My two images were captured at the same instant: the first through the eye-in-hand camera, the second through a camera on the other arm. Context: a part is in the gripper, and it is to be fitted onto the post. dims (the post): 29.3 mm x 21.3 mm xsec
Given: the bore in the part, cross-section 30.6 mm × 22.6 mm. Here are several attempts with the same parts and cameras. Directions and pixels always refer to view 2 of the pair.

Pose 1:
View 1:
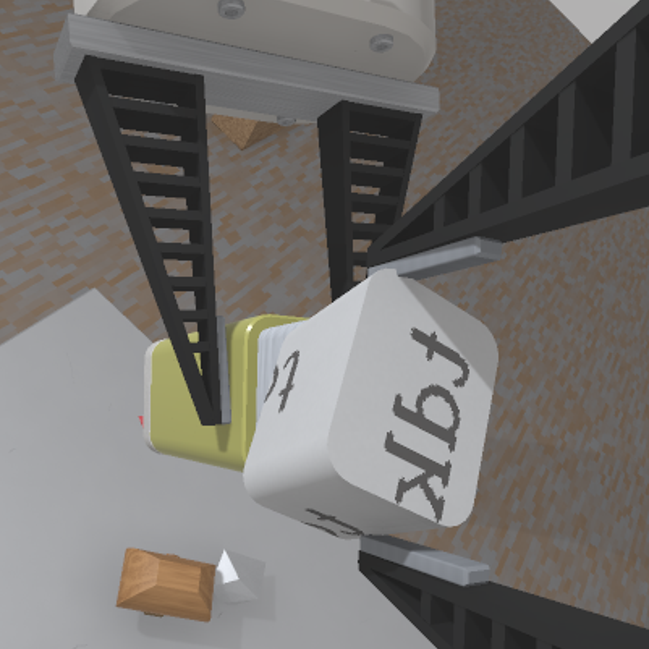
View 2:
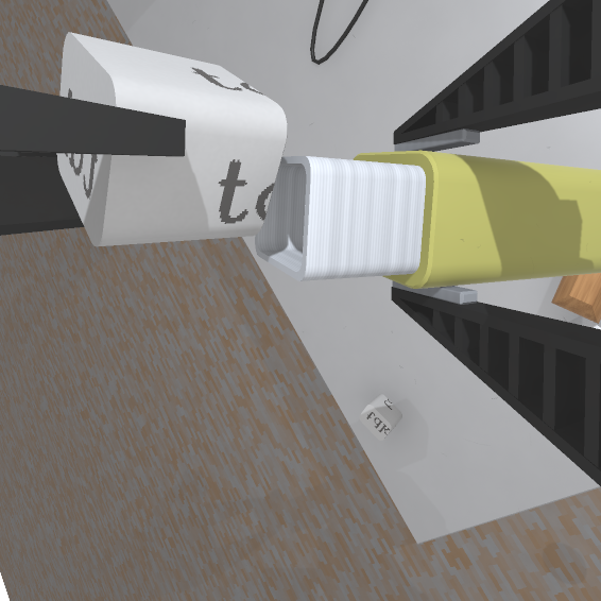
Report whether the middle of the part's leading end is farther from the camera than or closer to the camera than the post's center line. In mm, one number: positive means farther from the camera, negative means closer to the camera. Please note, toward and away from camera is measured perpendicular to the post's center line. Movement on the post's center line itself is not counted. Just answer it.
6.3
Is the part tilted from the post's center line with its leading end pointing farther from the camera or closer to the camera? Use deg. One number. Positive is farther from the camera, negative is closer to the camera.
14.4
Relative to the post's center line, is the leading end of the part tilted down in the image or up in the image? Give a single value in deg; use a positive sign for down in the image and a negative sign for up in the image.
-1.1
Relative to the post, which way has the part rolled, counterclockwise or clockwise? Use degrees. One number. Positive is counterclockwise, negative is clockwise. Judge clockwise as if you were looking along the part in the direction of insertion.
-23.4
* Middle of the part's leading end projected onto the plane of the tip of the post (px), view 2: (270, 150)

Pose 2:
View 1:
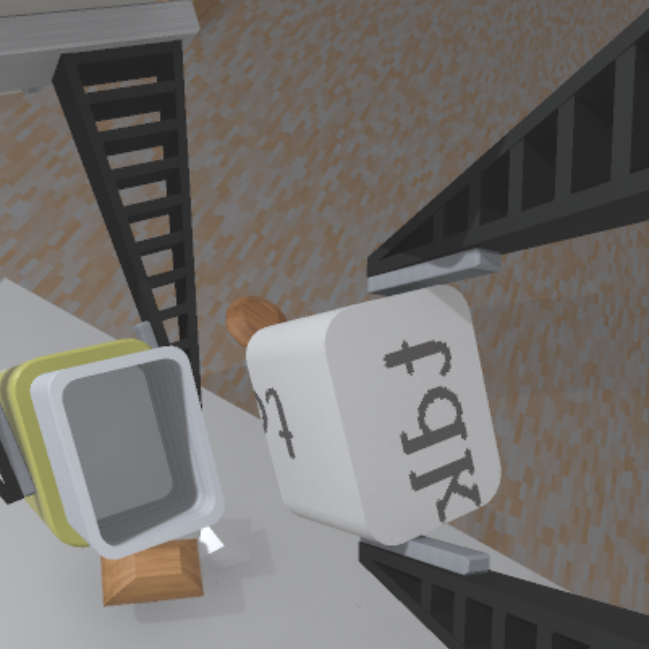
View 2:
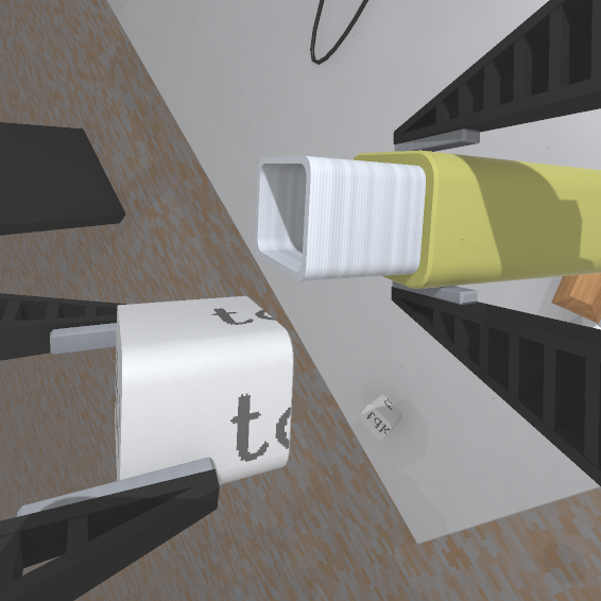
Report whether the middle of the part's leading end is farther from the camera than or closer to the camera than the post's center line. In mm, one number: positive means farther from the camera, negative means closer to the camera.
11.1
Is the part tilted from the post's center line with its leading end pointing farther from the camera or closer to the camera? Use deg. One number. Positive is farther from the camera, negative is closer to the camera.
0.5
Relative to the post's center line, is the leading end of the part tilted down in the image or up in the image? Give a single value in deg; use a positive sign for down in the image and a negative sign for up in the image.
0.4
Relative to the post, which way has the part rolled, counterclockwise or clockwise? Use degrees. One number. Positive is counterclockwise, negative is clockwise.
1.5
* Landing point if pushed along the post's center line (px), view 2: (267, 369)
